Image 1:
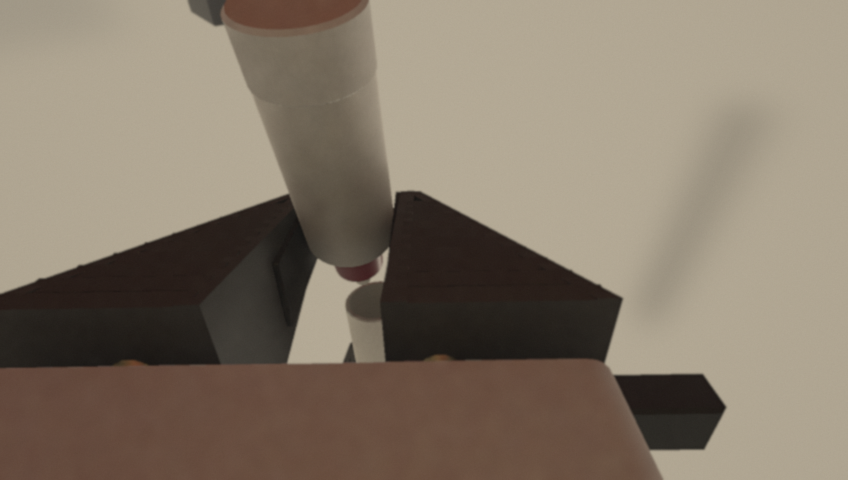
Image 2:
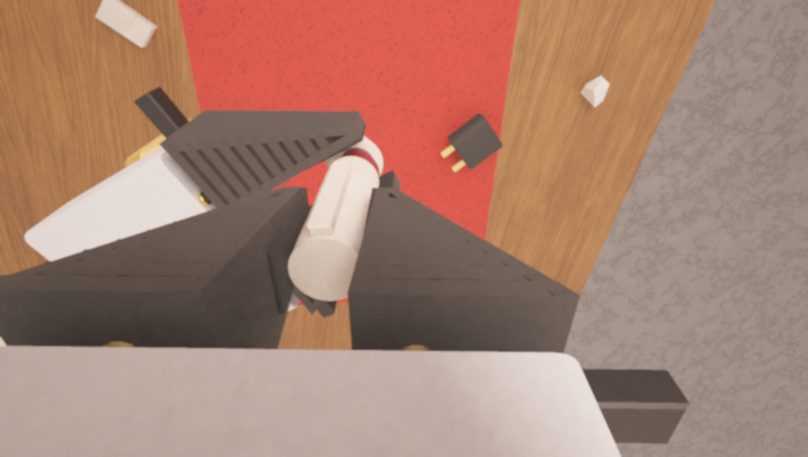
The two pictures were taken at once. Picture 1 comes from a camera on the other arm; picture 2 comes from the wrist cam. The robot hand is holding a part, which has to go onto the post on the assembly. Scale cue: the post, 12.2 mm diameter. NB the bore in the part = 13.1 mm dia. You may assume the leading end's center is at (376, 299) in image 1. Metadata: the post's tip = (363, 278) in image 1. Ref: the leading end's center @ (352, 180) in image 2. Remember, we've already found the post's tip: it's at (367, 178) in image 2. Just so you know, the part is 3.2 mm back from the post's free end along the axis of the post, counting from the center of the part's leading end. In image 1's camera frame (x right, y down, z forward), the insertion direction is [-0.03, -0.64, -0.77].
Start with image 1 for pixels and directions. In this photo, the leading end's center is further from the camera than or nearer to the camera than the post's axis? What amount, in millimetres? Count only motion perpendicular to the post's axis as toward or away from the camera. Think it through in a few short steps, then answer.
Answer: Image 1: leading end at (376, 299), post at (363, 278)
Image 2: leading end at (352, 180), post at (367, 178)
Let g be the gap along the axis, d the offset away from image 1's camera, and s the offset to the right in image 1
s ≈ 2.0 mm
In image 1 it looks 5.7 mm out along the axis: 0.58 g - 0.81 d + 0.01 s = 5.7
In image 2 it looks -3.7 mm across the axis (right is positive): 0.94 d + 0.33 s = -3.7
Solving: g = 3.3 mm, d = -4.6 mm
Answer: nearer, 4.6 mm
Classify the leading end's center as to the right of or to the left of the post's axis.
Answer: right
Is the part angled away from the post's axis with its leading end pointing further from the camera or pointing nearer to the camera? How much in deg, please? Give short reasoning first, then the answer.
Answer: Leading end at (376, 299)
10 mm back along its center line: (380, 330)
If it were straight, that would be at (380, 320)
The difference has a component of 10.8 px nearer to the camera
At about 3.44 px/mm, that's 10.8 / 3.44 = 3.1 mm
Its tail end leans asin(3.1 / 10) = 18° that way, so its leading end points further from the camera
Answer: further, 18°
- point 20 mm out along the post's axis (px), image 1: (373, 319)
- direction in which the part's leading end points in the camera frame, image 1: [-0.06, -0.85, -0.53]
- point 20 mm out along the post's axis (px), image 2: (382, 199)
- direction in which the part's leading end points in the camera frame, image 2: [0.01, -0.50, 0.86]
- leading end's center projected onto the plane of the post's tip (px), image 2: (350, 177)
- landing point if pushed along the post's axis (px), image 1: (374, 292)
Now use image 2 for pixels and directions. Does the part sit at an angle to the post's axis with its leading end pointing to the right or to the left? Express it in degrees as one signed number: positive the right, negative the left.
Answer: 17
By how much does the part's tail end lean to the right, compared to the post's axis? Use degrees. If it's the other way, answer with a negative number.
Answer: -17
